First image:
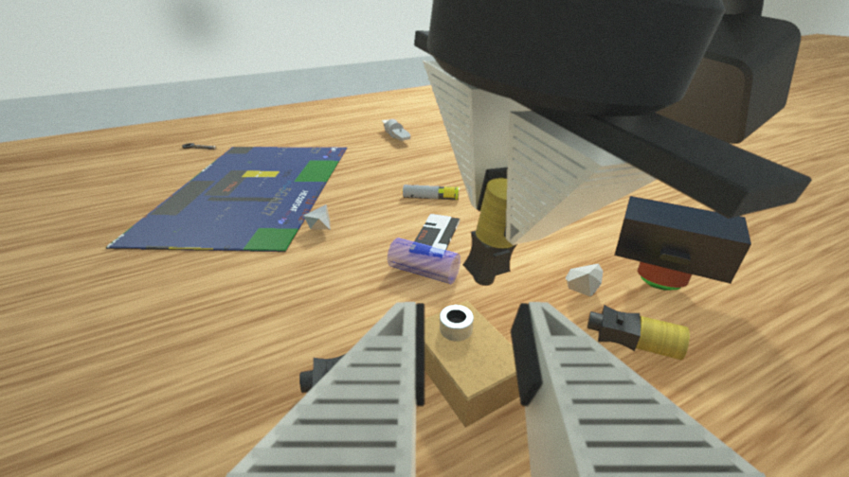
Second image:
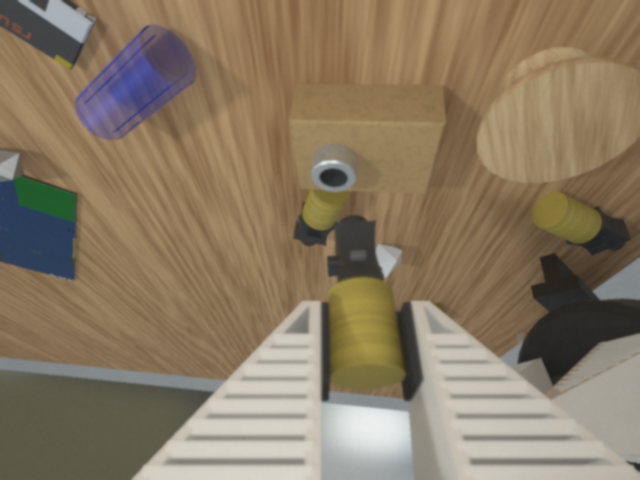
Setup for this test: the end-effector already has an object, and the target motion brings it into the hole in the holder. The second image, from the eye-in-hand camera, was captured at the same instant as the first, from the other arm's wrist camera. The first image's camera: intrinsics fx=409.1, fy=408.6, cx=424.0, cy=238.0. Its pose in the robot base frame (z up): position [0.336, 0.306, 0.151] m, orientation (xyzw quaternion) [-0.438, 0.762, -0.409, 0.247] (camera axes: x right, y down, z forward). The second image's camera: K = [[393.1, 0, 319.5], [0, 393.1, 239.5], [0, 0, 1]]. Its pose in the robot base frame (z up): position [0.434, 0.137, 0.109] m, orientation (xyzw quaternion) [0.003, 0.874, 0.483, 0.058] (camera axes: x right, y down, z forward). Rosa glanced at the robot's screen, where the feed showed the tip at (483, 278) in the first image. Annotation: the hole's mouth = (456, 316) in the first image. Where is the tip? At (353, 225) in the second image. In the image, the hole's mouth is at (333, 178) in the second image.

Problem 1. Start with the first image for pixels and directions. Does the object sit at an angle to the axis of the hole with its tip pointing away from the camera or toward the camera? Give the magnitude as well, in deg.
Away, 2°
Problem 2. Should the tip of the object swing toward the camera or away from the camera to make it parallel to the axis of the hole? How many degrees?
Toward, 2°
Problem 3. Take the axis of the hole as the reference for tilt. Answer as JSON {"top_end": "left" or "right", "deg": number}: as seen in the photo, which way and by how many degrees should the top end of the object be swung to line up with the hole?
{"top_end": "left", "deg": 9}
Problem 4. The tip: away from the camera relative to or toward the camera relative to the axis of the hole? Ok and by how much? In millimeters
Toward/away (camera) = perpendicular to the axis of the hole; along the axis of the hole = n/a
Toward, 1 mm
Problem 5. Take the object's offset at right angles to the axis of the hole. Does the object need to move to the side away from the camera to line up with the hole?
Yes
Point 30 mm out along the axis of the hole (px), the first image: (458, 260)
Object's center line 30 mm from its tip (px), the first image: (501, 216)
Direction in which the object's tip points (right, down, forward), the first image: [-0.13, 0.80, 0.59]
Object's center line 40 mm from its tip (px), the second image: (367, 373)
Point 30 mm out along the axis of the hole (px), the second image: (324, 260)
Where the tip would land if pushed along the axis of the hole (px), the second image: (357, 162)
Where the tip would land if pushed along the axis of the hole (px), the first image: (480, 320)
